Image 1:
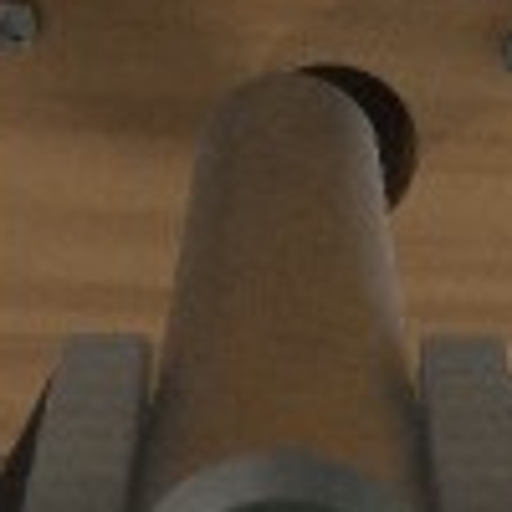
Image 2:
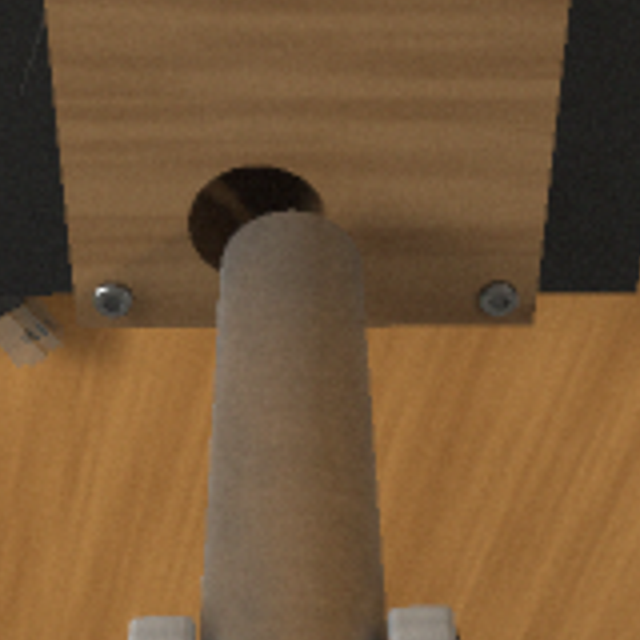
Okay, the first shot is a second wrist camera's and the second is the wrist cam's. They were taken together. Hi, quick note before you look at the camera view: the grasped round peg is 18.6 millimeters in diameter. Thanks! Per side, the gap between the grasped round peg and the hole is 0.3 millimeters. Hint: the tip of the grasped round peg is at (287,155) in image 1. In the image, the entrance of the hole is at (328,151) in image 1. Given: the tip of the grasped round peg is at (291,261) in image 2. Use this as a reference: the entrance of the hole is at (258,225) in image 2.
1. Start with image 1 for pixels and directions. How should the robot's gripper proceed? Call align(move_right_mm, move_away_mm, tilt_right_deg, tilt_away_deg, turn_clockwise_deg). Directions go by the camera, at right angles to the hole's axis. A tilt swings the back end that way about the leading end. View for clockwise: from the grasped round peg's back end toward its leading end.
align(4.3, 1.5, 0, 0, 0)
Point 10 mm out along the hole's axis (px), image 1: (330,177)
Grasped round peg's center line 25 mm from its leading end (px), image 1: (286,230)
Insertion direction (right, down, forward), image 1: [-0.03, -0.27, 0.96]
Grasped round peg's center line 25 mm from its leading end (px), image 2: (292,380)
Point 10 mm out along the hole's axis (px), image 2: (257,267)
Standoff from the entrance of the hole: 6.9 mm
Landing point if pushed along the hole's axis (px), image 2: (291,232)
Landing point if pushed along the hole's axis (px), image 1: (287,138)
